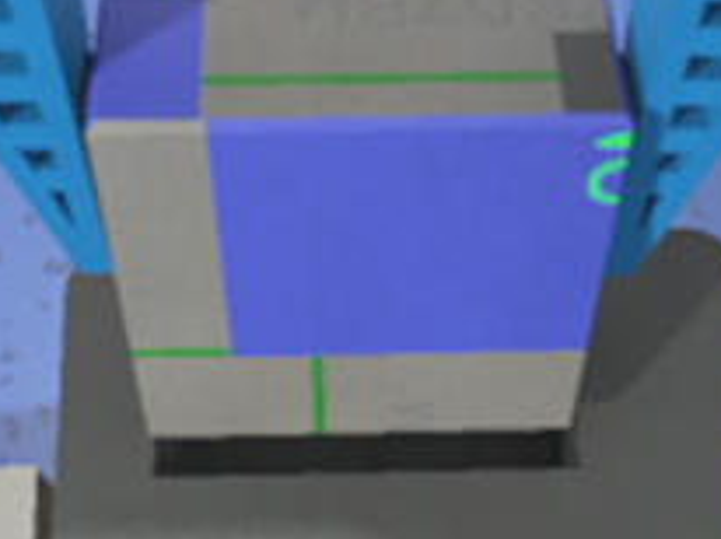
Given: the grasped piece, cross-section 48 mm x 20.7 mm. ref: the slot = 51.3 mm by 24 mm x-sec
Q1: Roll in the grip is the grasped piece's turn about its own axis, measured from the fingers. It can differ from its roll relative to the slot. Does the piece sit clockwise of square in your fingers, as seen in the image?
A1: No
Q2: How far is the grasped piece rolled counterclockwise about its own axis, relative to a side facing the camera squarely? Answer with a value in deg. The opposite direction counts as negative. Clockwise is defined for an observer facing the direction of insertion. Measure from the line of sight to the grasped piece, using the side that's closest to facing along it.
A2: +2
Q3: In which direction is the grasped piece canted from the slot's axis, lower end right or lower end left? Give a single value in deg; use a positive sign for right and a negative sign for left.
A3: -5
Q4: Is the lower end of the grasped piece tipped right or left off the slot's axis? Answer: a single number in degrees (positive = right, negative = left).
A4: -5
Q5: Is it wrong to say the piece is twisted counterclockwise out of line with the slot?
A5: No
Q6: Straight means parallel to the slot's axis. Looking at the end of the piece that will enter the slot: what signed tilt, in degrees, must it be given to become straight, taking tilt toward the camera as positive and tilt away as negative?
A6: -17°
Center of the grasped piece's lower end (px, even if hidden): (357,366)
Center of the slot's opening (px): (365,380)
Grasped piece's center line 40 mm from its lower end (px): (357,87)
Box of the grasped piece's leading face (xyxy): [157, 301, 560, 435]
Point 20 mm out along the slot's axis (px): (356,308)
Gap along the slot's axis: 4.3 mm
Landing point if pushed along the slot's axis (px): (358,380)
